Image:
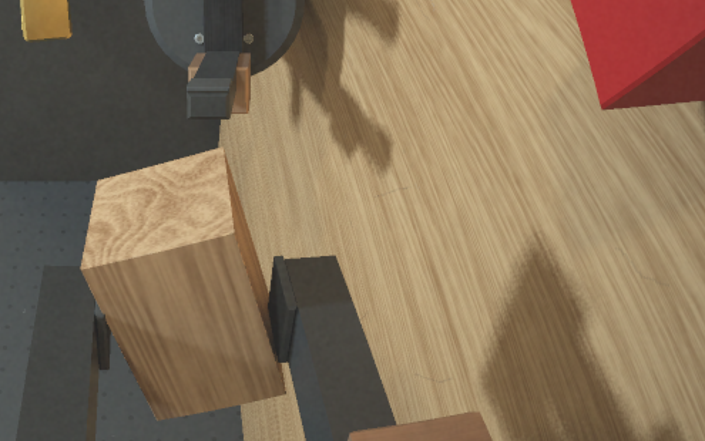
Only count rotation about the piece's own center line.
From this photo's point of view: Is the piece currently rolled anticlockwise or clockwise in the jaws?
Anticlockwise
